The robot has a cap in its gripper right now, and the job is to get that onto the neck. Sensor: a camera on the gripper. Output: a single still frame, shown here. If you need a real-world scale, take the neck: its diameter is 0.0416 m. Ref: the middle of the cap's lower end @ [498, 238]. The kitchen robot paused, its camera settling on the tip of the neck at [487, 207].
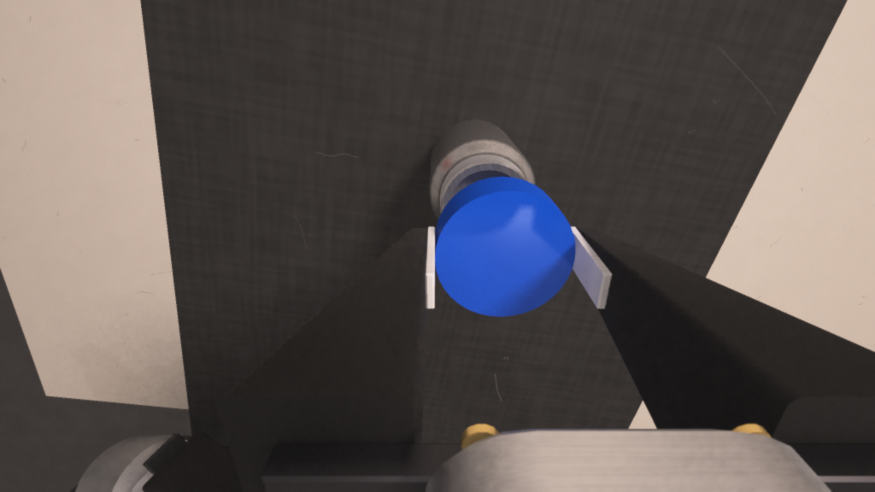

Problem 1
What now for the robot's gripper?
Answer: It's lined up and straight, so guide it straight on.
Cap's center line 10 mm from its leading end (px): [502, 249]
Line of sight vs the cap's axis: 25 degrees
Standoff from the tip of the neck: 33 mm
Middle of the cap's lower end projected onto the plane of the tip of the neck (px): [488, 207]
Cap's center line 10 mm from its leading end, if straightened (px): [501, 249]
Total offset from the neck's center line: 1 mm
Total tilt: 0 degrees
